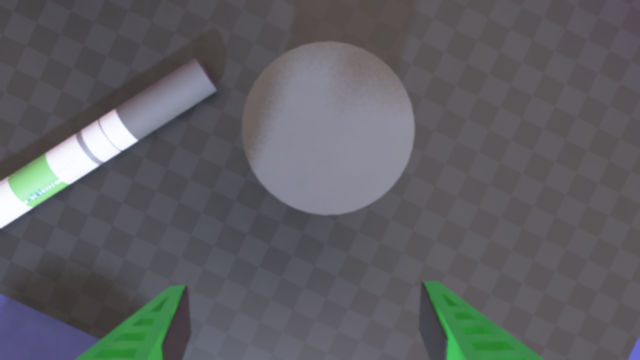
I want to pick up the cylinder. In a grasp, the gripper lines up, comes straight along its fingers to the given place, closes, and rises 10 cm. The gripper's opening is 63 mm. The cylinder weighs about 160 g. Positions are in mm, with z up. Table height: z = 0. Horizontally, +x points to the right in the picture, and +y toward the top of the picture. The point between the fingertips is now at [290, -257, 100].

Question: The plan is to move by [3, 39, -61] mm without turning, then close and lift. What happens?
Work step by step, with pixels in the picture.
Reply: Open fingertips: [228, 163] and [395, 161]
Their height above the table: 39 mm
Way in: clear.
The fingers overlap it by 53 mm from their tips.
Width at the pads: 49 mm
Once gripped, the pads press on it about 10° from head-on.
Weight: about 160 g
Center of mass: [323, 135]
The pads can hold that.
Answer: It's held firmly, and lifts cleanly.

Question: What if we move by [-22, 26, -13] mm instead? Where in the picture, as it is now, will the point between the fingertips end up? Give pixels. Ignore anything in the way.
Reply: [231, 210]

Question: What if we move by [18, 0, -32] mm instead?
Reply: [358, 282]
